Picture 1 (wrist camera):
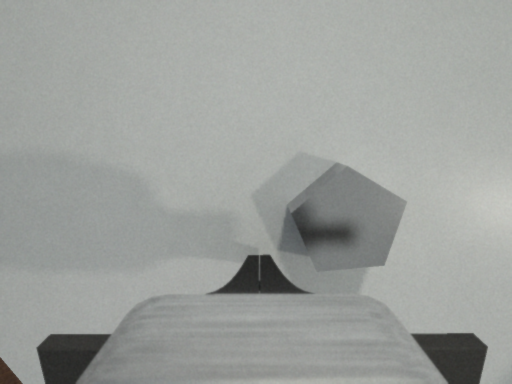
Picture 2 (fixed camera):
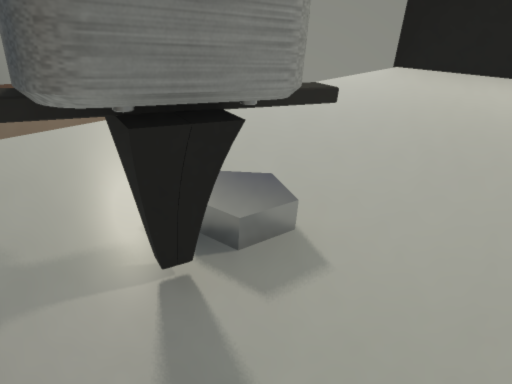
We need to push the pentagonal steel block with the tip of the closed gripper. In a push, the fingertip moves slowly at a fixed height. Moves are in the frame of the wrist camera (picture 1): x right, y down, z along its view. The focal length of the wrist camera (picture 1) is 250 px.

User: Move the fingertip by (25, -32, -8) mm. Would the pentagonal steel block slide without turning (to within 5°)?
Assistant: No

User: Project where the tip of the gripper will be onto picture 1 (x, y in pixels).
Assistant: (308, 201)

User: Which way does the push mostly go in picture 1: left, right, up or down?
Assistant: up

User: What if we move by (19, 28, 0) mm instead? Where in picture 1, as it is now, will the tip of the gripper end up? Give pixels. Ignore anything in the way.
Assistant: (294, 313)
